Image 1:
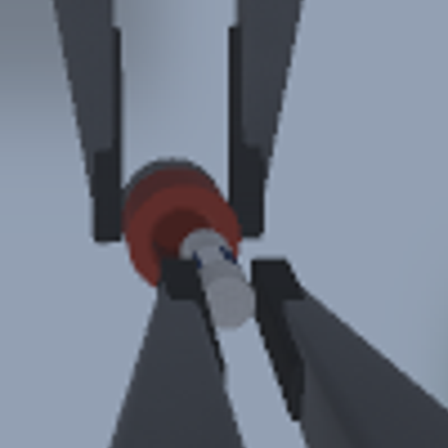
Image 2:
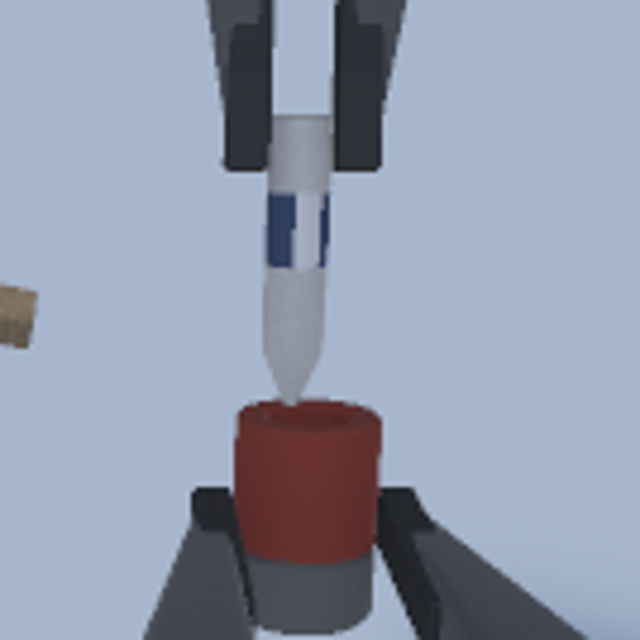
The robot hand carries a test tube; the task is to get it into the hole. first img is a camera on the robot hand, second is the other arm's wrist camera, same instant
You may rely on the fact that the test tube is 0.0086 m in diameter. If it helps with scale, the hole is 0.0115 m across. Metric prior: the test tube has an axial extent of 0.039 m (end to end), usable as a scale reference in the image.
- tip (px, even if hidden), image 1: (200, 242)
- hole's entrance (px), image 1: (184, 241)
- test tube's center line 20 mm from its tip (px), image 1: (212, 271)
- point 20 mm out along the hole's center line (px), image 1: (195, 269)
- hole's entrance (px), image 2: (308, 415)
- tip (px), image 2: (290, 403)
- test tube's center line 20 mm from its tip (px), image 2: (295, 261)
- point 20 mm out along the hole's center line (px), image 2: (315, 274)
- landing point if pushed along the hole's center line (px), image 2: (289, 415)
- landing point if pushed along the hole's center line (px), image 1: (199, 240)
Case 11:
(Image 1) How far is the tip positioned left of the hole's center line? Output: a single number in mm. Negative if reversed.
-2.7
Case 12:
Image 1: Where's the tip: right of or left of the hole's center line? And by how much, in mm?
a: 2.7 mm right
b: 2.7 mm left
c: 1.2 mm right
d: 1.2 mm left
a
